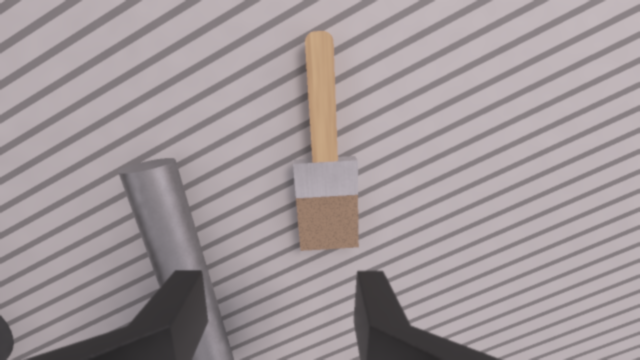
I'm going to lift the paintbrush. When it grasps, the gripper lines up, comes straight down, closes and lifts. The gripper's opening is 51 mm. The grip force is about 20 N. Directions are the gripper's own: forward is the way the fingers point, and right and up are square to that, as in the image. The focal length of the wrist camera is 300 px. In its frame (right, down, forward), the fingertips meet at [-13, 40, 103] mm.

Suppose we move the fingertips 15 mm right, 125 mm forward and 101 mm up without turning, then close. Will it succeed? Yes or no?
Yes
